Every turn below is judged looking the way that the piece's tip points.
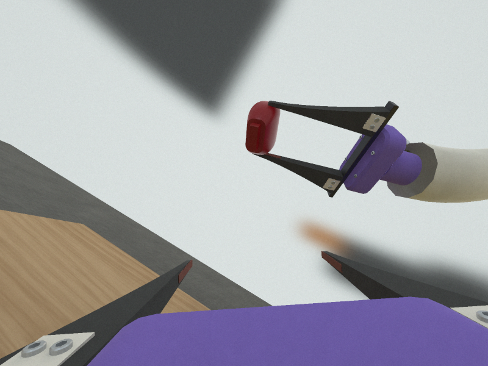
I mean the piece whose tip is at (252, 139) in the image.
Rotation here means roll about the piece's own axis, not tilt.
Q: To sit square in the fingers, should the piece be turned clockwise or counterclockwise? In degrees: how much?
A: counterclockwise, 13°
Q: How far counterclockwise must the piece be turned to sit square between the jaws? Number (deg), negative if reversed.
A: +13
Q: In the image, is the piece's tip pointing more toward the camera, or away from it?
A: toward
